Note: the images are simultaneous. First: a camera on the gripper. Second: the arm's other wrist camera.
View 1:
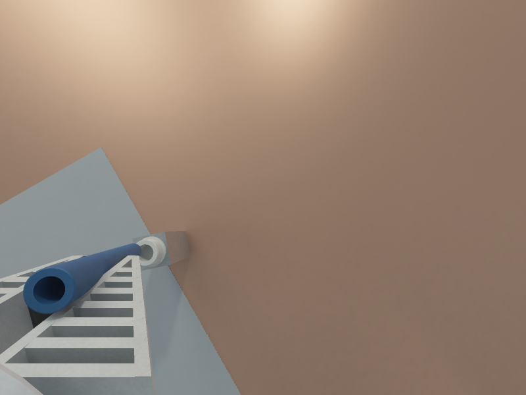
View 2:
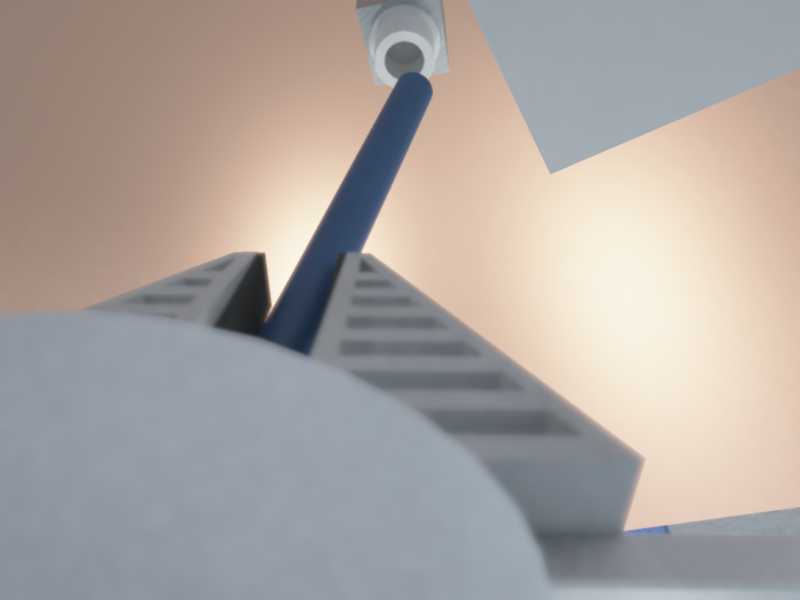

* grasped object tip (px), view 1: (132, 251)
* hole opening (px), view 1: (144, 252)
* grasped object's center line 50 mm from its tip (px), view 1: (118, 258)
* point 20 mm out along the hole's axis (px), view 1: (133, 255)
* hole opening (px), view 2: (404, 61)
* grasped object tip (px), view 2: (414, 90)
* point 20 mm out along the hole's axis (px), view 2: (403, 94)
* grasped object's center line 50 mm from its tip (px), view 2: (363, 190)
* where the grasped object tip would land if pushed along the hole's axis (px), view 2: (414, 67)
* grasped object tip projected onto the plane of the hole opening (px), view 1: (140, 250)
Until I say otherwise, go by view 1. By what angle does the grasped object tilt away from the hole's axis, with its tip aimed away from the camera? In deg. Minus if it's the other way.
15.0
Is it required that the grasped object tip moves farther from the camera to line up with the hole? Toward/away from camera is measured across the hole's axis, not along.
no
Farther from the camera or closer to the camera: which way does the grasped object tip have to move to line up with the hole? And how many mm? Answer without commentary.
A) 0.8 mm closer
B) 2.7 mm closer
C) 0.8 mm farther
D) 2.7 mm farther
B
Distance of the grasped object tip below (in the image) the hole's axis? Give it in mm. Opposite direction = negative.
-2.8
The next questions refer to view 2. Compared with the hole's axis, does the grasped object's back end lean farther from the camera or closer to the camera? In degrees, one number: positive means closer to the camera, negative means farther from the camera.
-0.1
